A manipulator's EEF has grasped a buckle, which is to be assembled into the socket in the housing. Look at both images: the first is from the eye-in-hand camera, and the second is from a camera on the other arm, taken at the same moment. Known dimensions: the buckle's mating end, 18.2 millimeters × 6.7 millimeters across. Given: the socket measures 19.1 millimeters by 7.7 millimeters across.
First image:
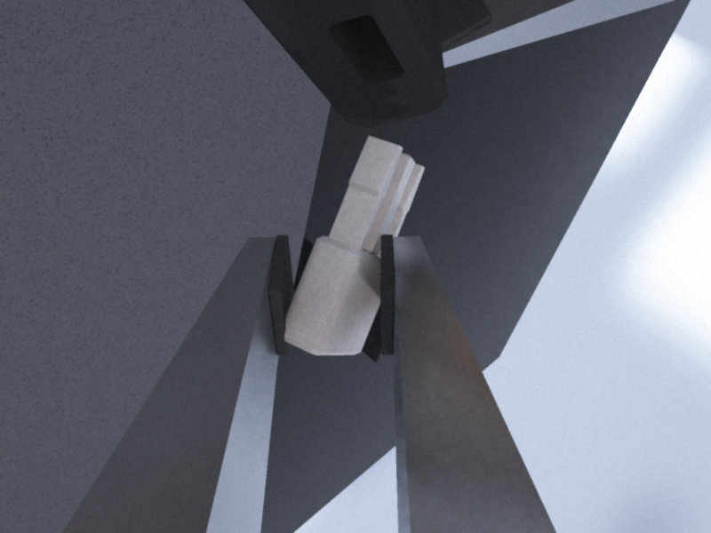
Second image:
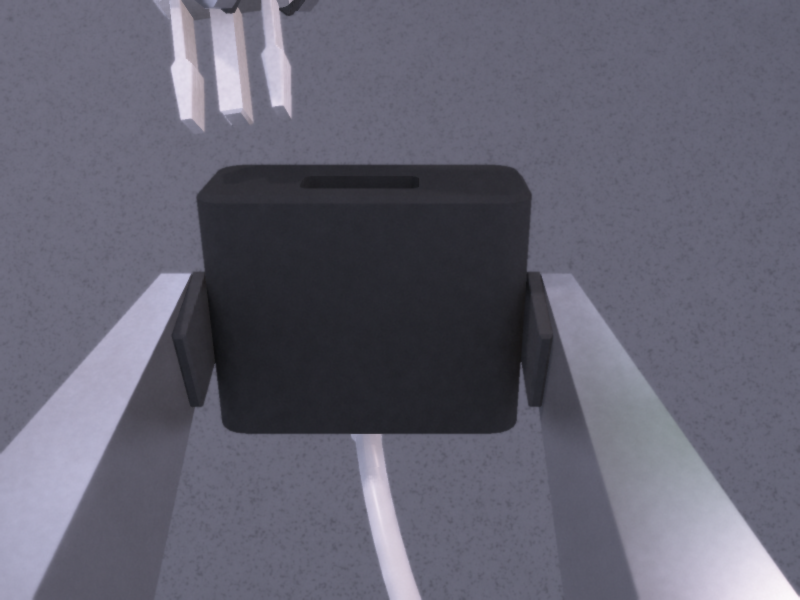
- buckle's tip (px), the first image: (397, 152)
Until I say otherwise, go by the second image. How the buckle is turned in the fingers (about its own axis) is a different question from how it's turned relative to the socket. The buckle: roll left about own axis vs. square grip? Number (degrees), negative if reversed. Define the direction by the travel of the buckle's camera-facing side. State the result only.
-21.8
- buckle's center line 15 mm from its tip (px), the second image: (228, 31)
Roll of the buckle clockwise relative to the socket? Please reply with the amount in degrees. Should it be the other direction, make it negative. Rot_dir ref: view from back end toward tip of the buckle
+1.1
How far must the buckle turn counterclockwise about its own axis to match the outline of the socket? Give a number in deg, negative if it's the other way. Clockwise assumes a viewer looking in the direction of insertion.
+1.1
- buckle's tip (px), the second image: (237, 120)
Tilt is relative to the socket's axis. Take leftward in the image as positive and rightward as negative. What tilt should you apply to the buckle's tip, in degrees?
3.1°
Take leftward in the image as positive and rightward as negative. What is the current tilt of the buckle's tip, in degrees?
-3.1°
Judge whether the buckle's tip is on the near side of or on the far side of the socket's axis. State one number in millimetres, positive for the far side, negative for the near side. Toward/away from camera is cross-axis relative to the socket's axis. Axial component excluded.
+5
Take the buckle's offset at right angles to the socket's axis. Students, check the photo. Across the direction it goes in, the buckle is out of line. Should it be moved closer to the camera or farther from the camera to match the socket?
Closer
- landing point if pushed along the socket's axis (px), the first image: (393, 108)
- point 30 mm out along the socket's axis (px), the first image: (383, 218)
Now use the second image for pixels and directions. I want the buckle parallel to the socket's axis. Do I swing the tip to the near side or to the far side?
far side
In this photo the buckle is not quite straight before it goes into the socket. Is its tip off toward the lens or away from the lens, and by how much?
Toward the lens, 31.9°
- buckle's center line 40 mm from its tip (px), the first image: (321, 345)
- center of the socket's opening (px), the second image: (360, 182)
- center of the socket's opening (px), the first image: (368, 52)
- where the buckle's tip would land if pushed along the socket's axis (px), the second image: (242, 178)
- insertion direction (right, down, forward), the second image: [0.00, 0.91, 0.41]
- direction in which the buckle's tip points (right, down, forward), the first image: [0.37, -0.93, -0.04]
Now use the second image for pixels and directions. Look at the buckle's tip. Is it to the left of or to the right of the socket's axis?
left
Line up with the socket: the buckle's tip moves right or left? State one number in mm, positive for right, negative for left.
+19
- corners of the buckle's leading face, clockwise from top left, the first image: (368, 135), (400, 145), (425, 168), (395, 158)
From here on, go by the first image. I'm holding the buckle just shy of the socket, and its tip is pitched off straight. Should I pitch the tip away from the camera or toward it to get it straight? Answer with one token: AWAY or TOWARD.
AWAY
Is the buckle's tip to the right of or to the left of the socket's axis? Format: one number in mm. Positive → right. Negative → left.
+3
